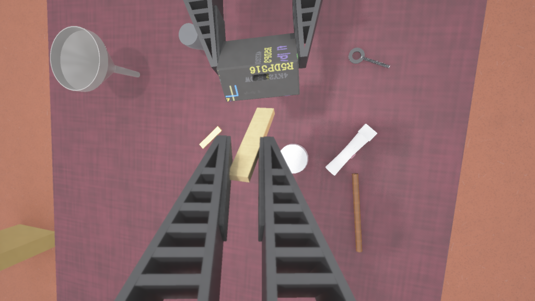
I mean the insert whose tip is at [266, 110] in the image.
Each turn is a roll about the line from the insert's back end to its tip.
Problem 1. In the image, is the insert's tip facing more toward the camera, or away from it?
away

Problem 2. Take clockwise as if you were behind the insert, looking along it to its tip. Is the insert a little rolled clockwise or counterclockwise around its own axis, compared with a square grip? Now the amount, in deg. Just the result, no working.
13° counterclockwise
